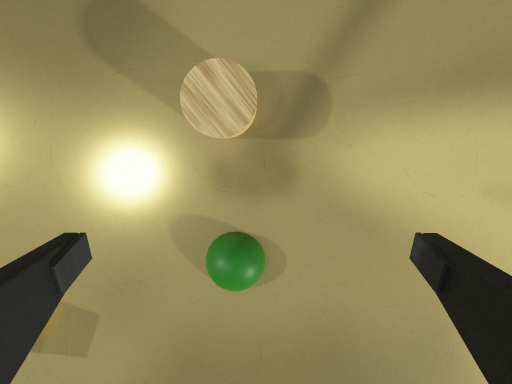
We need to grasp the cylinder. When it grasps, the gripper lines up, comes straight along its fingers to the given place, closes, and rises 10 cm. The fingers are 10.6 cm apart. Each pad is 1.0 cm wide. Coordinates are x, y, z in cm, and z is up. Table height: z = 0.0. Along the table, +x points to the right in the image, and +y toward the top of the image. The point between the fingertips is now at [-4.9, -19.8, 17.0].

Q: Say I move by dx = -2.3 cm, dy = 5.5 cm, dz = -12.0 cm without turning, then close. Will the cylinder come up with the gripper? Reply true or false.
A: false

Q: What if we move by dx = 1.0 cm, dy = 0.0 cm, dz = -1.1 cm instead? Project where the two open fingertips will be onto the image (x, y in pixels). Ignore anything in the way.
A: [133, 235] and [425, 235]

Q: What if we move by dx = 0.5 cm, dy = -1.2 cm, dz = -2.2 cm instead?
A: [133, 255] and [395, 255]

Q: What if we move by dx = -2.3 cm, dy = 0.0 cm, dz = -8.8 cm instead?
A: [126, 198] and [302, 199]

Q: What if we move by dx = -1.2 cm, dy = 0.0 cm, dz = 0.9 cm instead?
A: [33, 255] and [386, 255]

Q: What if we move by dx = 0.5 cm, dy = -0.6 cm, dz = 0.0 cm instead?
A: [106, 262] and [425, 262]

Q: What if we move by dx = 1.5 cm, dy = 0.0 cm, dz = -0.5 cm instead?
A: [140, 240] and [448, 240]
